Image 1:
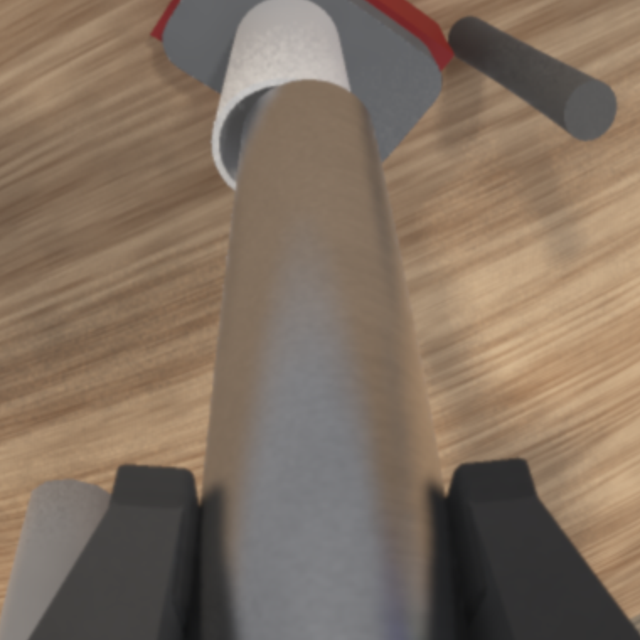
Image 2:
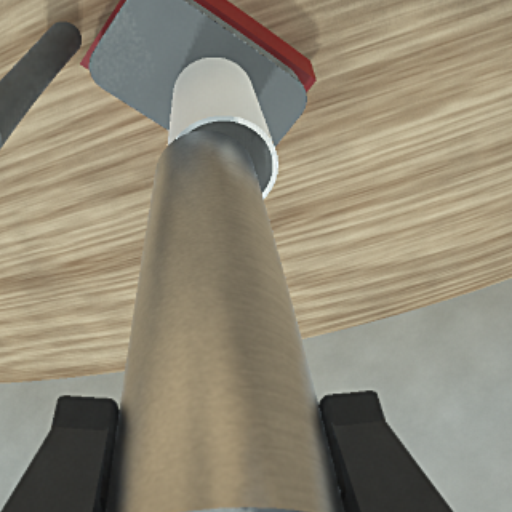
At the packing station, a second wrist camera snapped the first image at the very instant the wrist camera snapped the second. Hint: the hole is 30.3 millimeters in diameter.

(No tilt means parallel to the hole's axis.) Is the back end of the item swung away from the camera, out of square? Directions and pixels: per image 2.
No
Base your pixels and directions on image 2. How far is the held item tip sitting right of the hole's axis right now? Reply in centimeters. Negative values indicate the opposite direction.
-0.52
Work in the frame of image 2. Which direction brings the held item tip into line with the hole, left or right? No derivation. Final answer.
right
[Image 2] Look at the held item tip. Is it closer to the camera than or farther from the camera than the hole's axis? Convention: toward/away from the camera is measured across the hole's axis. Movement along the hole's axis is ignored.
farther
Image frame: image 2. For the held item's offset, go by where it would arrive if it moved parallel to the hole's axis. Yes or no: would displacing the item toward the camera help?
Yes
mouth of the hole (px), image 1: [285, 146]
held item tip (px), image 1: [308, 139]
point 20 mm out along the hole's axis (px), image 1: [285, 194]
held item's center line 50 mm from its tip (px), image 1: [315, 298]
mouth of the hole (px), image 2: [222, 168]
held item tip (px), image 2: [205, 177]
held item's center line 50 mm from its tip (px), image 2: [210, 275]
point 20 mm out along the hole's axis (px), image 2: [226, 202]
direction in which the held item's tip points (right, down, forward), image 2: [0.00, -0.35, 0.94]
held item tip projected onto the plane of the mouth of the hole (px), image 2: [204, 176]
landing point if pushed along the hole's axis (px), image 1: [308, 137]
